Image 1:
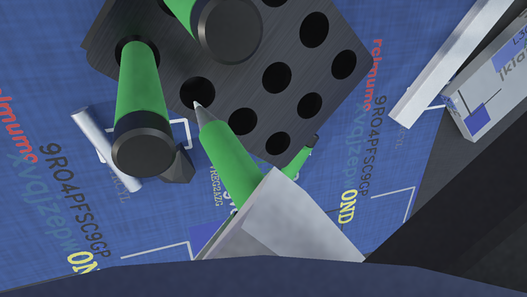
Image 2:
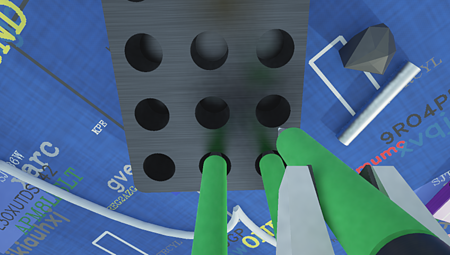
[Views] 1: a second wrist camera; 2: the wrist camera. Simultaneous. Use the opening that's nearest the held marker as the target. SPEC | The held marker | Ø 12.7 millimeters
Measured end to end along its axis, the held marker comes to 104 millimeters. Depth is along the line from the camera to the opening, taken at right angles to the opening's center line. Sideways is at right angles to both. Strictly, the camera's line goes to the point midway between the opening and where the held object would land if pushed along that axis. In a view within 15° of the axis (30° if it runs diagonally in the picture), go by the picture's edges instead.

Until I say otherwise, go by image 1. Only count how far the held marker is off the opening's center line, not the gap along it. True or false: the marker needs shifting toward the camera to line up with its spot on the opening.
False
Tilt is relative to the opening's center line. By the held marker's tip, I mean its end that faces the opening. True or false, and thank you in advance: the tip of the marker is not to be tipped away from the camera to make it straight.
False
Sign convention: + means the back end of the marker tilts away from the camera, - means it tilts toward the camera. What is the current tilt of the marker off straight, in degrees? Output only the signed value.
+9.3
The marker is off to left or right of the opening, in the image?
Left
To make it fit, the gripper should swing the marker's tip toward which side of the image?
Right
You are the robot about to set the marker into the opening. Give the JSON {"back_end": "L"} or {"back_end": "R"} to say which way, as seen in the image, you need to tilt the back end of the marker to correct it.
{"back_end": "L"}
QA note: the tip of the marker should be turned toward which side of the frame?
Right
